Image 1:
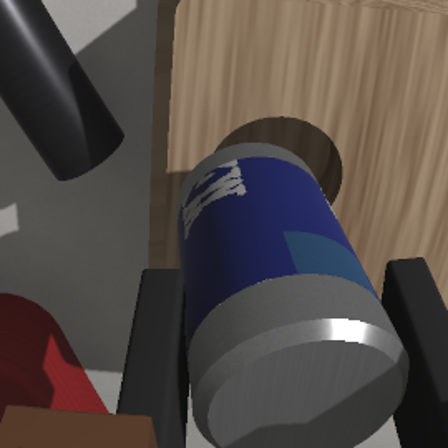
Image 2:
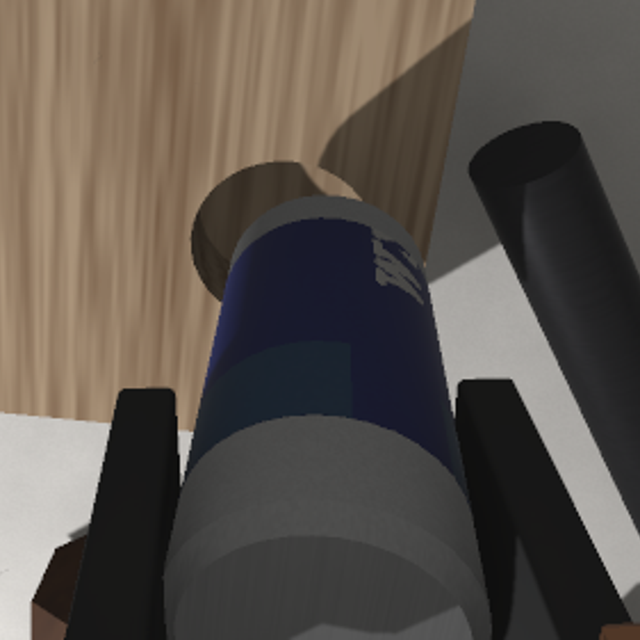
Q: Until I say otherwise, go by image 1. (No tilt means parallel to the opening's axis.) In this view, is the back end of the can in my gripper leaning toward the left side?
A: No

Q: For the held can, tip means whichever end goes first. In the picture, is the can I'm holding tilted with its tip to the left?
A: Yes

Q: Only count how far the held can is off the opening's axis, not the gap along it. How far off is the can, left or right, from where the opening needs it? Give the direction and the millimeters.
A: 7.3 mm left

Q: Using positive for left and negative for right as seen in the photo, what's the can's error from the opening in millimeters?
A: +7.3 mm

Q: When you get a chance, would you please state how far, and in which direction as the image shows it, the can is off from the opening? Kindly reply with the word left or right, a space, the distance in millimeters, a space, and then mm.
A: left 7.3 mm
